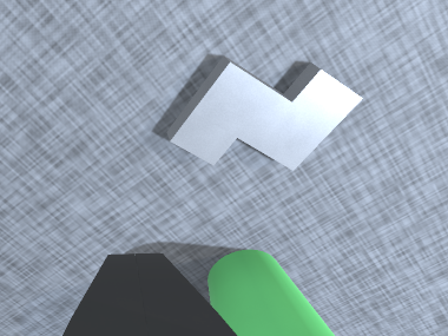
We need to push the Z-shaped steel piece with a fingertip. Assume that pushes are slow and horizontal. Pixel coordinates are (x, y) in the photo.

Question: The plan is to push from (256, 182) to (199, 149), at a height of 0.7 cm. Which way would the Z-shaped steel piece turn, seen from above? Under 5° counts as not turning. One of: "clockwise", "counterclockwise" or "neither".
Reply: clockwise

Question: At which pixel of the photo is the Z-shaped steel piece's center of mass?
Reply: (260, 115)

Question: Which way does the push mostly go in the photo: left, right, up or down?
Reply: left
